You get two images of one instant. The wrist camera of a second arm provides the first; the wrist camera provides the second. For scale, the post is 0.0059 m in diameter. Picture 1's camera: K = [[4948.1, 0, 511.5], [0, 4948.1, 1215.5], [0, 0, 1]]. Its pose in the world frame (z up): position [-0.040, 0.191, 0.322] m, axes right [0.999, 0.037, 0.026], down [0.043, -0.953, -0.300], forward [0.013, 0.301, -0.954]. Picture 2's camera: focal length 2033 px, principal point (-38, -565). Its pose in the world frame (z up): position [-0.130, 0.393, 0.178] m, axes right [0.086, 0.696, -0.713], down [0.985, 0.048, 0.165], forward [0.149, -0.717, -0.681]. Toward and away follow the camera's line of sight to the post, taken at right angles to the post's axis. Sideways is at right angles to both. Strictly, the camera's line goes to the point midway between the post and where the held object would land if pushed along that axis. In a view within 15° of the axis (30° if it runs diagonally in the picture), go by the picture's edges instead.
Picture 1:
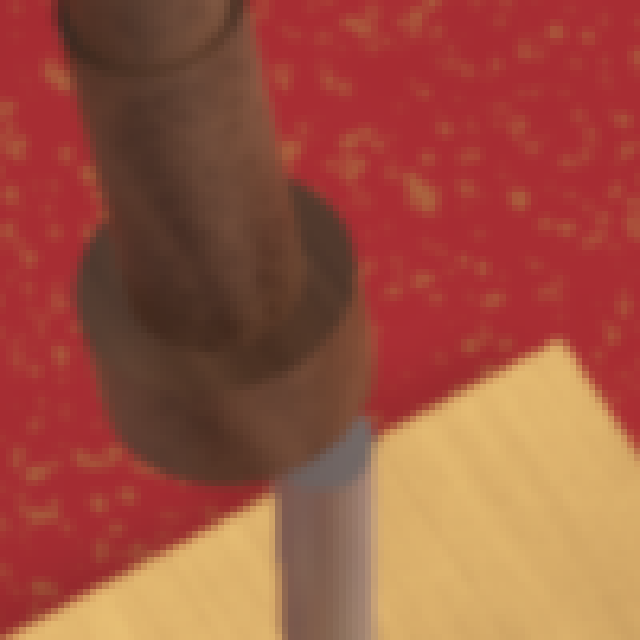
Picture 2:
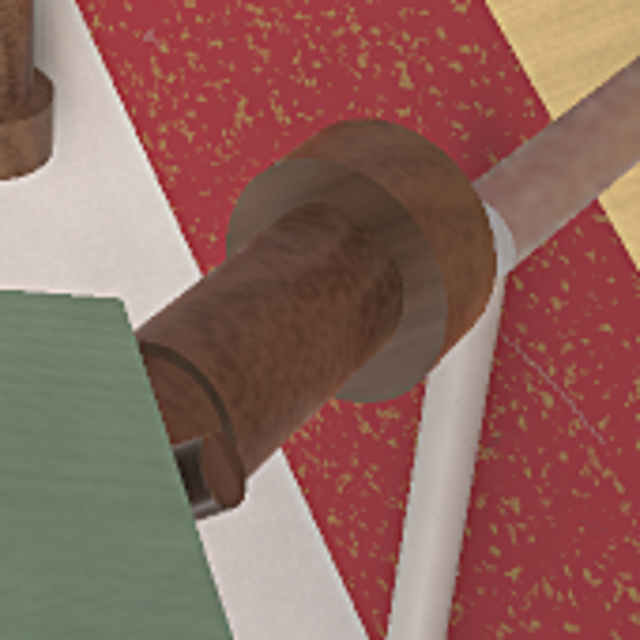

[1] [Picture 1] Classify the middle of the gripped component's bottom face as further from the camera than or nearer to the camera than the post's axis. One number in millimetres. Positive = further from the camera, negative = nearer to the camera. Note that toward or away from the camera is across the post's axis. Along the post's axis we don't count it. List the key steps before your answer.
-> Picture 1: leading end at (238, 375), post at (323, 443)
Picture 2: leading end at (388, 231), post at (477, 237)
Let g be the gap along the axis, d the offset away from picture 1's camera, and s the offset to the right in picture 1
s ≈ -4.6 mm
In picture 1 it looks 3.8 mm out along the axis: 0.44 g + 0.9 d + 0.02 s = 3.8
In picture 2 it looks 4.6 mm out along the axis: 0.69 g - 0.54 d + 0.48 s = 4.6
Solving: g = 9.6 mm, d = -0.4 mm
Answer: -0.4

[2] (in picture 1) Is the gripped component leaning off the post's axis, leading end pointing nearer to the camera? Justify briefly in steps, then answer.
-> If it were straight, the gripped component would be seen about 27° from end-on
It's seen about 38° from end-on
Its rear end leans 38 - 27 = 11° further from the camera, so its leading end points nearer to the camera
Answer: yes

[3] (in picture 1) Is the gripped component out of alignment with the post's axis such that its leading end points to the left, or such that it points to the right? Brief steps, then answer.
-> Leading end at (238, 375)
20 mm back along its center line: (182, 139)
If it were straight, that would be at (227, 197)
The difference has a component of 43.5 px to the left
At about 19.32 px/mm, that's 43.5 / 19.32 = 2.3 mm
Its rear end leans asin(2.3 / 20) = 7° that way, so its leading end points to the right
Answer: right
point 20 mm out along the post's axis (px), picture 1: (318, 276)
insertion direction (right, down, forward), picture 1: [-0.03, 0.30, 0.95]
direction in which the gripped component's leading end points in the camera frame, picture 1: [0.10, 0.47, 0.88]
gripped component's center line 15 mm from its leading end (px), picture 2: (286, 319)
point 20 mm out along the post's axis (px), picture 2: (308, 372)
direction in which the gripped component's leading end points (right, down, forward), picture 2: [0.58, -0.04, 0.81]
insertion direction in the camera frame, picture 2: [0.71, -0.17, 0.68]
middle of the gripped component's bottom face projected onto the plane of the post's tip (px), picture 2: (464, 173)
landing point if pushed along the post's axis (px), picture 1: (242, 452)
